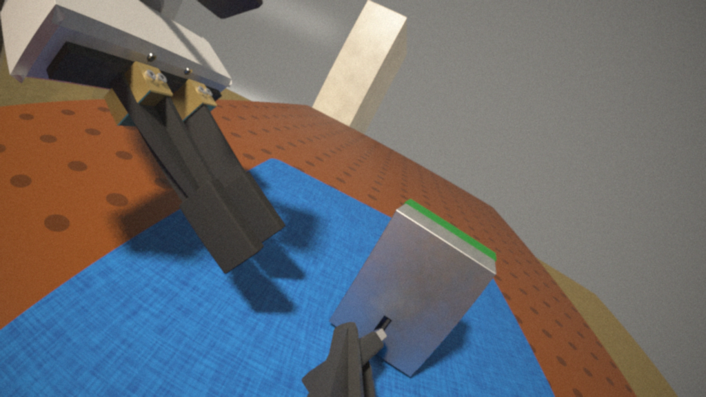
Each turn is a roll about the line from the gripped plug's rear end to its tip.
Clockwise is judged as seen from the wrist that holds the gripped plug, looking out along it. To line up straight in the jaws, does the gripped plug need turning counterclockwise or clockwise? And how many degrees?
21° clockwise

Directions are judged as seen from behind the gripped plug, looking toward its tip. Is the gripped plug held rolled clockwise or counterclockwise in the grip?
counterclockwise
